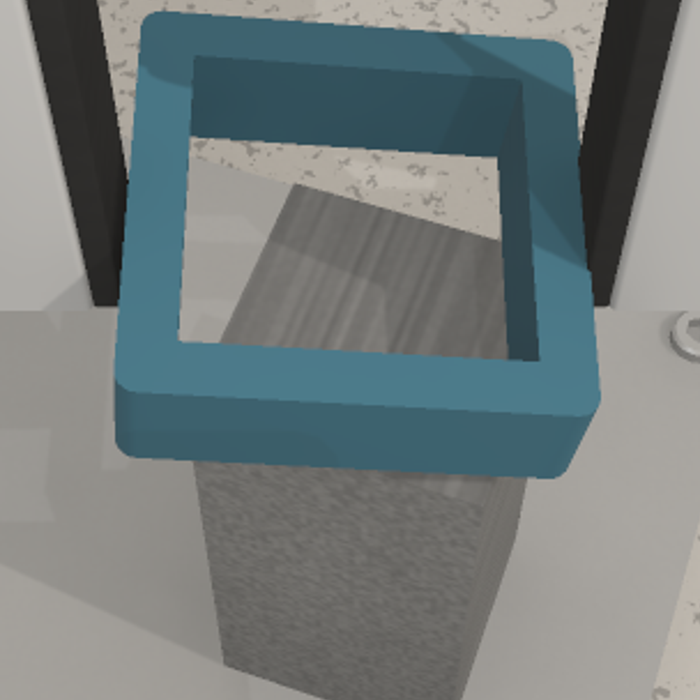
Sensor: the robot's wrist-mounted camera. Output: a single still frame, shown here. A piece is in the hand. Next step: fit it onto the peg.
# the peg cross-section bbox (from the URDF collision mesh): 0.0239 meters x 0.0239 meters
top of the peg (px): (383, 334)
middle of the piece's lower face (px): (344, 277)
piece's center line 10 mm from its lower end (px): (359, 202)
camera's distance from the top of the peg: 13.4 cm
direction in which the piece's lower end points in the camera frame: [-0.11, 0.49, 0.87]
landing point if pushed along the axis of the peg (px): (344, 309)

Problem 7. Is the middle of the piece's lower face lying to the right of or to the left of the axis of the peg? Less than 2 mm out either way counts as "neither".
left

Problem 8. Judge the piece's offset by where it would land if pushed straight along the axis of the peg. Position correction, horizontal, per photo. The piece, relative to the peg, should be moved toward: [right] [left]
Right

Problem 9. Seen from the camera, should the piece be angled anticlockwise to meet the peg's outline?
No

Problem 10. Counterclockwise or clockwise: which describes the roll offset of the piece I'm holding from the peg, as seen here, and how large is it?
Counterclockwise, 20°.

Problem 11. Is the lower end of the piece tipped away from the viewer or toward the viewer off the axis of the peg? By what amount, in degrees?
2° away

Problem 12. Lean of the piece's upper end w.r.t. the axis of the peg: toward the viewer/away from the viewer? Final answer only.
toward

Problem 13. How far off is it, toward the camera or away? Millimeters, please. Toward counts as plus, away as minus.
-2.3 mm

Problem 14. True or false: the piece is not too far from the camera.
False

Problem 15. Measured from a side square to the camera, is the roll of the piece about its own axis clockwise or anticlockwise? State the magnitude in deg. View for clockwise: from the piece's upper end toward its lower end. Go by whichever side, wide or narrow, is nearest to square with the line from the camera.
9° anticlockwise

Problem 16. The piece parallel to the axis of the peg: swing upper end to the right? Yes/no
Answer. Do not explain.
no

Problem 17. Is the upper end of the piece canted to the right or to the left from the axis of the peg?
right
